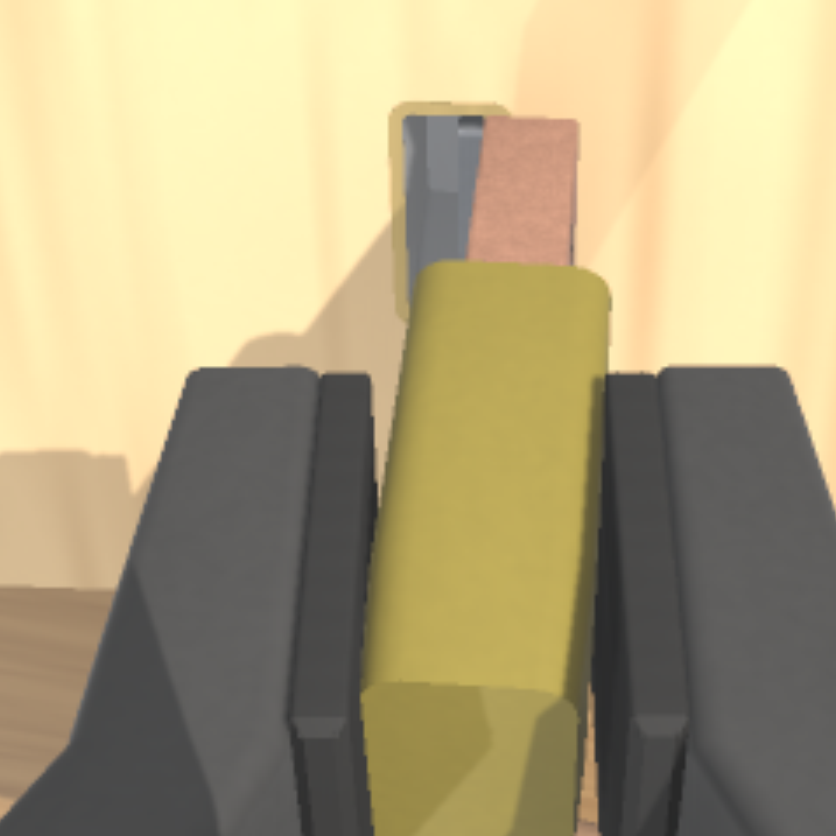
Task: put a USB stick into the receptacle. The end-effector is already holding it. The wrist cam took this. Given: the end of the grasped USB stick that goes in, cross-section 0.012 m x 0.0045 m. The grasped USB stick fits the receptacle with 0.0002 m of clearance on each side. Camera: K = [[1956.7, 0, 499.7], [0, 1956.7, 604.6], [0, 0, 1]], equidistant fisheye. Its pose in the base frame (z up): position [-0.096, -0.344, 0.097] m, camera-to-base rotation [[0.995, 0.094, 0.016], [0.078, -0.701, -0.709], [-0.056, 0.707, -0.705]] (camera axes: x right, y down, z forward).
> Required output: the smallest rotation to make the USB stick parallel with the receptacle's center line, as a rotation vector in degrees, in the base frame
[-8, 1, 0]
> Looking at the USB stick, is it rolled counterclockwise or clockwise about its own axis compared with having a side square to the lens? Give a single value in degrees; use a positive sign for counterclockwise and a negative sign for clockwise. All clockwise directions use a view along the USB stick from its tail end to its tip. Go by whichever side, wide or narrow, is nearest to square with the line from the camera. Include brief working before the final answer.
Across its tip, its midline runs from (486, 206) to (576, 210)
Square to the camera, that would run from (486, 203) to (576, 212)
So it's rolled about 4° counterclockwise
Answer: 4
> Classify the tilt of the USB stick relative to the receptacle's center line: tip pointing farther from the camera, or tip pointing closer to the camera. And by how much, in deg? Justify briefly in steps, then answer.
If it were straight, the USB stick would be seen about 33° from end-on
It's seen about 41° from end-on
Its tail end leans 41 - 33 = 8° farther from the camera, so its tip points closer to the camera
Answer: 8° closer
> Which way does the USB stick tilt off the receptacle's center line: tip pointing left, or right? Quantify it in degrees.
1° right
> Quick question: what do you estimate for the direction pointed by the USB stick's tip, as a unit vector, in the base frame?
[0.01, 0.14, -0.99]
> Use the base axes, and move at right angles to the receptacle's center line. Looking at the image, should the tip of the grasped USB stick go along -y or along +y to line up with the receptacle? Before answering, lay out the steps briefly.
Move right ≈ -3.9 mm, along [1.00, -0.01, 0.00]
Move farther from the camera ≈ 1.8 mm, along [-0.01, -1.00, 0.00]
y: -3.9 × -0.01 + 1.8 × -1.0 = -1.8 mm
Answer: -y
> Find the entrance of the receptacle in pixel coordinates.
(452, 218)
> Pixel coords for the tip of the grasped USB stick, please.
(531, 208)
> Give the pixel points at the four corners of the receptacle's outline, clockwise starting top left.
(402, 113), (500, 116), (500, 317), (408, 314)
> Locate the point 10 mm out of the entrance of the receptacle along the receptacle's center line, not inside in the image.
(436, 337)
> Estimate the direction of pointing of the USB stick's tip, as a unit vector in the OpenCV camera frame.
[0.08, -0.80, 0.60]
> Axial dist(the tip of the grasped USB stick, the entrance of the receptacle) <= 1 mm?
Yes
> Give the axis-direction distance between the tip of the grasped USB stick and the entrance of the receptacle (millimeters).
1.0
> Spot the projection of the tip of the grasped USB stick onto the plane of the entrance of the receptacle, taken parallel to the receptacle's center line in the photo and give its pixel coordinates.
(532, 197)
